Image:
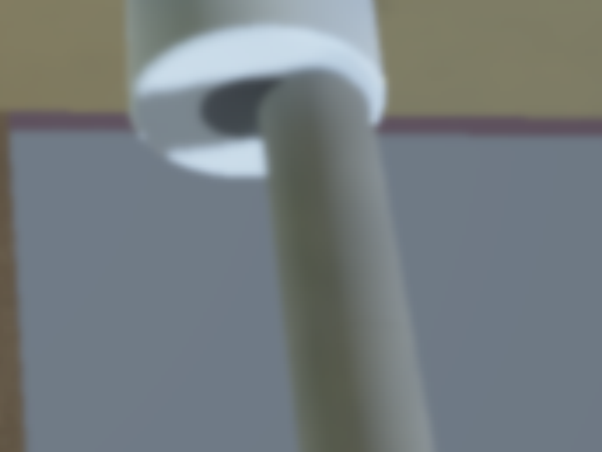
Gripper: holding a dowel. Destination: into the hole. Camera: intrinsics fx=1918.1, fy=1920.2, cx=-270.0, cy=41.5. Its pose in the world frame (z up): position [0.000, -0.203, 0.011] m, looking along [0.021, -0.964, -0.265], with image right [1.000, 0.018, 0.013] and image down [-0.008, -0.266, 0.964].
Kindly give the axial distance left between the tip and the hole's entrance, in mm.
0.7 mm

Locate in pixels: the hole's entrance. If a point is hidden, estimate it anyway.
(255, 108)

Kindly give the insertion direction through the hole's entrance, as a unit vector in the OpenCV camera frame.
[0.10, -0.78, 0.62]

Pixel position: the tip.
(313, 105)

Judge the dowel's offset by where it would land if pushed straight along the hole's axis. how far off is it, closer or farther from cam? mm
closer, 0.7 mm

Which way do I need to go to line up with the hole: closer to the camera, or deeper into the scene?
Deeper into the scene.

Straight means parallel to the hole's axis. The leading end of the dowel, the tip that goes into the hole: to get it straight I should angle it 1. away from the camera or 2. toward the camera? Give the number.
2

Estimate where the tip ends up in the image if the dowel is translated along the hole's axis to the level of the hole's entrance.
(312, 98)

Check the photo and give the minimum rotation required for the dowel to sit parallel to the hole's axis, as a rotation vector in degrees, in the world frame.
[10, 2, 1]

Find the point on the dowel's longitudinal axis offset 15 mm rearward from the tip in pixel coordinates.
(335, 251)

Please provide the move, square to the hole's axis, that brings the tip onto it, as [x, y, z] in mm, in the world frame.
[-3.9, -1.9, 0.3]

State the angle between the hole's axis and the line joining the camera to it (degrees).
53.6 deg

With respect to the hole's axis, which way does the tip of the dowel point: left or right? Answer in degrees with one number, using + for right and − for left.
-1.4

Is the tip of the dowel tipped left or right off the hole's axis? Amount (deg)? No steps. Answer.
Left, 1.4 deg

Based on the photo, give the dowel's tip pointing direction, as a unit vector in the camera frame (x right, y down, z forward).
[0.12, -0.66, 0.74]

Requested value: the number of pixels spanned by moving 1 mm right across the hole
13.5

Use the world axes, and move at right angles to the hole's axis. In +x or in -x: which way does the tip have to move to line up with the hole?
-x
